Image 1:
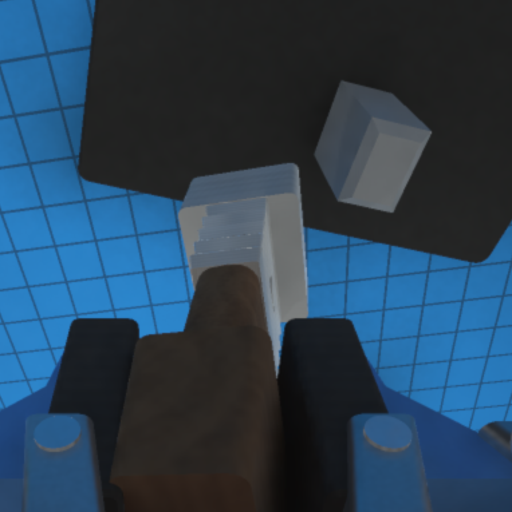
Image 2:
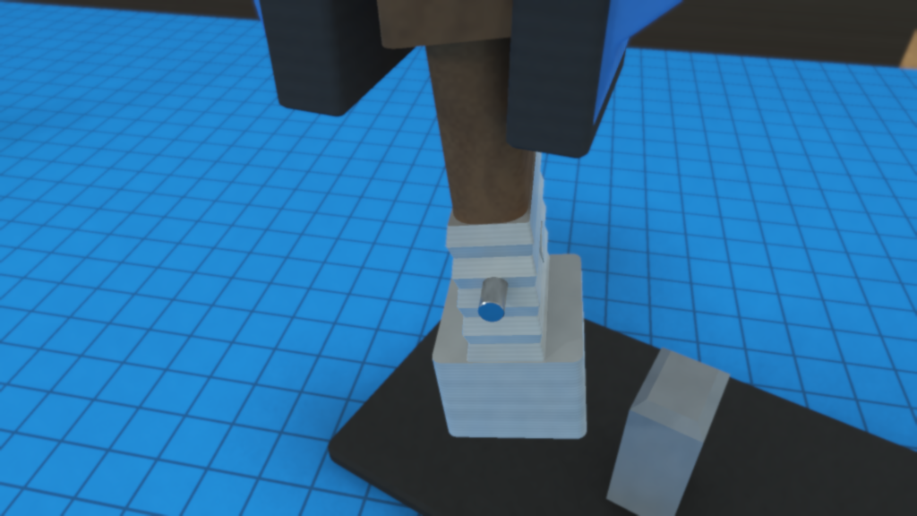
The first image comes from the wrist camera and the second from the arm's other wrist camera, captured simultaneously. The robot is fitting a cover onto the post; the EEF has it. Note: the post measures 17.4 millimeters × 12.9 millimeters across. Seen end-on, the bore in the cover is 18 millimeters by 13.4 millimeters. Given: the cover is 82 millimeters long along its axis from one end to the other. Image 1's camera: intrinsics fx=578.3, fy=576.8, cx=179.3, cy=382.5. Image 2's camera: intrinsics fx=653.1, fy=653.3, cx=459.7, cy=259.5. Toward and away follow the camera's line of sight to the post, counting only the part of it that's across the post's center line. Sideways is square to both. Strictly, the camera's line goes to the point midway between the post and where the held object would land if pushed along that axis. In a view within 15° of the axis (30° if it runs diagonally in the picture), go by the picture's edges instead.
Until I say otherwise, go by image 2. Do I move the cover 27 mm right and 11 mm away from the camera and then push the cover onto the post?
Not yet. Tilt the cover's rear end 9 deg right, pivoting on its leading end. Turn it 24 deg clockwise, as seen from its rear end. Then make that move, and guide it straight on.

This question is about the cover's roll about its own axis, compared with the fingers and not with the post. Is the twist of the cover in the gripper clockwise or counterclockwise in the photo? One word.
counterclockwise

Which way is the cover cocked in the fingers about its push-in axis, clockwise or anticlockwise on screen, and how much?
anticlockwise, 12°
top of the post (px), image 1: (385, 171)
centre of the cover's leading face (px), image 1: (251, 231)
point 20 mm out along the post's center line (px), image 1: (415, 212)
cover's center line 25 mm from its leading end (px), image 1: (242, 289)
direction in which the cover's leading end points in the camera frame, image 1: [0.16, -0.62, 0.77]
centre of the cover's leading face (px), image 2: (520, 377)
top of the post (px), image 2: (683, 384)
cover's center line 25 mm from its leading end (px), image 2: (506, 258)
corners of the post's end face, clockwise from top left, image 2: (671, 350), (719, 369), (697, 421), (646, 399)
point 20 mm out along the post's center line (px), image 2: (711, 301)
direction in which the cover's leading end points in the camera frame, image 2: [0.14, 0.81, 0.56]
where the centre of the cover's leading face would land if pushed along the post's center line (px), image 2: (519, 392)
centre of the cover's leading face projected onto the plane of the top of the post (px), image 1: (249, 223)

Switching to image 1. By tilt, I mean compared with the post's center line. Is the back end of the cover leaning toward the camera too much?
Yes
